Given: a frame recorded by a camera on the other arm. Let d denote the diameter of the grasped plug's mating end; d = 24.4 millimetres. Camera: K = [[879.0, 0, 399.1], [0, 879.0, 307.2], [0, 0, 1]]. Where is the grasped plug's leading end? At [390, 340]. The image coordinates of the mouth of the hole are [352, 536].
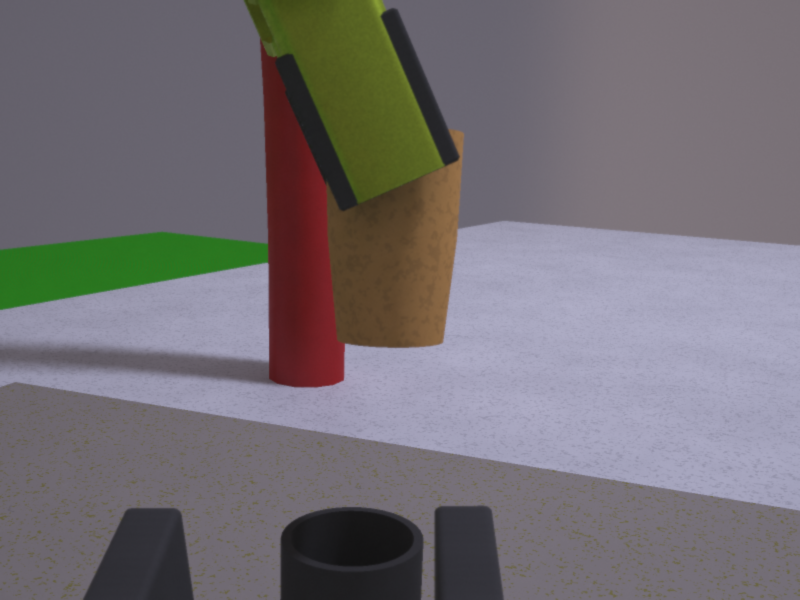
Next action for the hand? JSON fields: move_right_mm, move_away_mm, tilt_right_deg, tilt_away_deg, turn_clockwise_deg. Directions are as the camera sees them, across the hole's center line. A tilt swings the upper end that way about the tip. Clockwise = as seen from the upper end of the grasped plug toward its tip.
{"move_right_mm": -6.3, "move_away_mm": -0.1, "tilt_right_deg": 0, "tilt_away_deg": -6, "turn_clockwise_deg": 0}
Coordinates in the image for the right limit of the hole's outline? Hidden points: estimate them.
[413, 538]
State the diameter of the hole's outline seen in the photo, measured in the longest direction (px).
123
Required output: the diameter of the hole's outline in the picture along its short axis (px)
56
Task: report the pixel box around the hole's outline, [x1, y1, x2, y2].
[290, 510, 413, 566]
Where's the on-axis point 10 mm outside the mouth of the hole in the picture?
[353, 489]
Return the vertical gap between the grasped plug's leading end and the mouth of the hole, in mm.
40.5
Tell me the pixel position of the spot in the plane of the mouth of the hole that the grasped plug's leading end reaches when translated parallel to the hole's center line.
[384, 537]
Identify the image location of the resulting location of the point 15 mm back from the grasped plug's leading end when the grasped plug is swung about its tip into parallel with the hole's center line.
[392, 262]
